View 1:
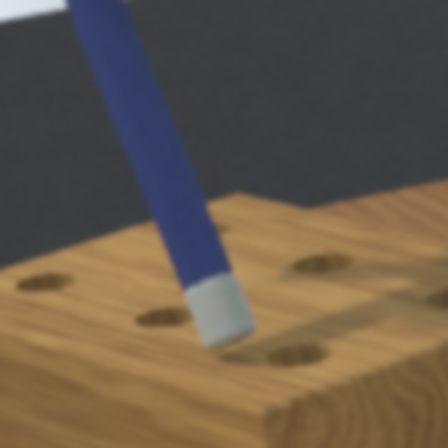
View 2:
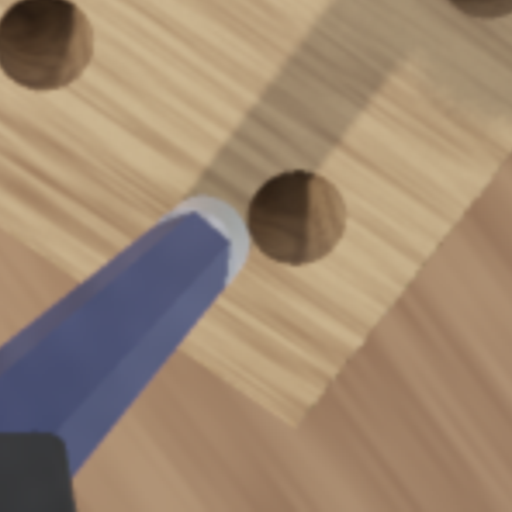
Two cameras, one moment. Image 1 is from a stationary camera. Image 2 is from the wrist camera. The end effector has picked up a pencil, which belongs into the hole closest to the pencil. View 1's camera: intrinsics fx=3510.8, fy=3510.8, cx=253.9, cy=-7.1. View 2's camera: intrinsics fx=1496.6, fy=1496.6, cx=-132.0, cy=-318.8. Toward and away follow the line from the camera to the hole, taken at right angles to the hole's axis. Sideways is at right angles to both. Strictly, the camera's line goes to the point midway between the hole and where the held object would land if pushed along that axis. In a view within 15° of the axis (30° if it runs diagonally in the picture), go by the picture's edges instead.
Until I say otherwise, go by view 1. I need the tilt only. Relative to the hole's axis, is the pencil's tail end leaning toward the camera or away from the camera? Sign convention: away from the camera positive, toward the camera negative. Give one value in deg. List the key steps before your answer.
If it were straight, the pencil would be seen about 72° from end-on
It's seen about 94° from end-on
Its tail end leans 94 - 72 = 22° away from the camera, so its leading end points toward the camera
Final answer: 22
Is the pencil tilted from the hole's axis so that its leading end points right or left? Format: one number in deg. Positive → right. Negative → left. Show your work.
Leading end at (233, 343)
50 mm back along its center line: (120, 65)
If it were straight, that would be at (201, 48)
The difference has a component of 85.3 px left
At about 6.1 px/mm, that's 85.3 / 6.1 = 14.0 mm
Its tail end leans asin(14.0 / 50) = 16° that way, so its leading end points right
Final answer: 16
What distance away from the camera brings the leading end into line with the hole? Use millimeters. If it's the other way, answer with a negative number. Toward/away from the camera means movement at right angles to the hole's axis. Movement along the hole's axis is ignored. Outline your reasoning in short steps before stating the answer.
View 1: leading end at (233, 343), hole at (298, 355)
View 2: leading end at (208, 237), hole at (296, 218)
Let g be the gap along the axis, d the offset away from view 1's camera, and s the offset to the right in view 1
s ≈ -10.4 mm
In view 1 it looks 3.2 mm out along the axis: 0.95 g + 0.32 d = 3.2
In view 2 it looks -2.8 mm out along the axis: 0.5 g - 0.84 d + 0.22 s = -2.8
Solving: g = 2.6 mm, d = 2.2 mm
Final answer: -2.2
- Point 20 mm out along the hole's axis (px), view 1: (286, 239)
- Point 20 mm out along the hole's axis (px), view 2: (354, 311)
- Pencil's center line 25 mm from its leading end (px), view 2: (164, 281)
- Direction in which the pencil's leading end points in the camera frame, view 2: [0.38, 0.17, 0.91]
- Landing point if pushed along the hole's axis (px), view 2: (202, 226)
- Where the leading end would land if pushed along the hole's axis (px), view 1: (235, 358)
